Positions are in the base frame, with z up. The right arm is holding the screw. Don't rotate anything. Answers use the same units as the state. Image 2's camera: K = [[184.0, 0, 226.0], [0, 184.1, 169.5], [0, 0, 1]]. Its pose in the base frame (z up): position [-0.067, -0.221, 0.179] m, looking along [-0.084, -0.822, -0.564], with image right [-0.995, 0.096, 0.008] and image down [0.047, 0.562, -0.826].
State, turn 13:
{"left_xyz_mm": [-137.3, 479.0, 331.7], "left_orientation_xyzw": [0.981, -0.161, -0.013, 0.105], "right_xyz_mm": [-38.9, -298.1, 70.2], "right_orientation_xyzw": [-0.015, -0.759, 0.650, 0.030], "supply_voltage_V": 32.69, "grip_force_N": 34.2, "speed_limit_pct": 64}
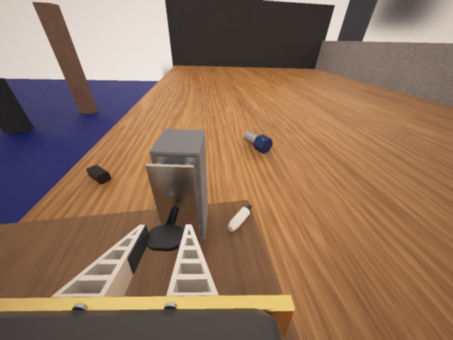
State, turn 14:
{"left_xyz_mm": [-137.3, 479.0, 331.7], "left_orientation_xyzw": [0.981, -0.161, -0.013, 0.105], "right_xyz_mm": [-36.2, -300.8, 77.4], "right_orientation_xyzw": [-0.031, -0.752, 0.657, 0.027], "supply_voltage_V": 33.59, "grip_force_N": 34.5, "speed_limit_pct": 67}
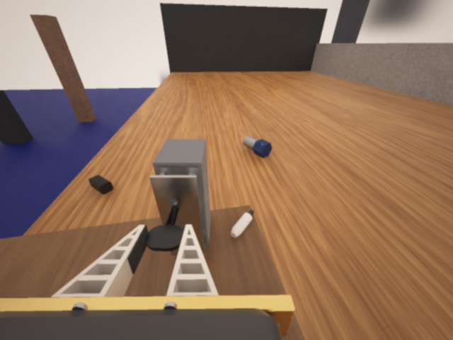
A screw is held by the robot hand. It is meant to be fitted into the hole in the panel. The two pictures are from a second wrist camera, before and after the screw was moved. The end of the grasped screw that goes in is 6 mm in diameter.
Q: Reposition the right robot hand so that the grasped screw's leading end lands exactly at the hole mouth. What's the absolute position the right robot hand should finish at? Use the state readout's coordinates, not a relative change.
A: [-35.2, -301.1, 84.0]
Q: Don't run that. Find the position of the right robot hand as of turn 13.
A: [-38.9, -298.1, 70.2]
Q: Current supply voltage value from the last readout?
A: 33.59 V
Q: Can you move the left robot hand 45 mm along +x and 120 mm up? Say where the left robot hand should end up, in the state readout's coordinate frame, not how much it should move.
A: [-92.3, 479.0, 451.7]
